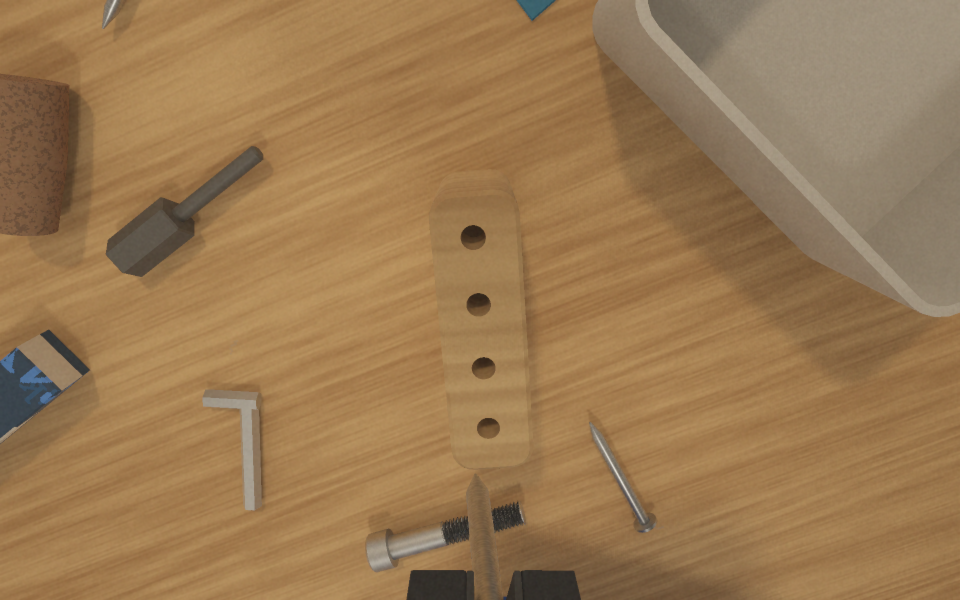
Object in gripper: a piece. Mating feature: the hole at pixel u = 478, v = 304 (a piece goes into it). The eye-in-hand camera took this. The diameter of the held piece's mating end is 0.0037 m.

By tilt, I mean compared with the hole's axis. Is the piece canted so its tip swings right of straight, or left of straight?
Left
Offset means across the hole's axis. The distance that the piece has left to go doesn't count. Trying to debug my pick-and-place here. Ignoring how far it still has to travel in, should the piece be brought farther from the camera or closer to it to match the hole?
Closer
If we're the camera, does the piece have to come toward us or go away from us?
toward us
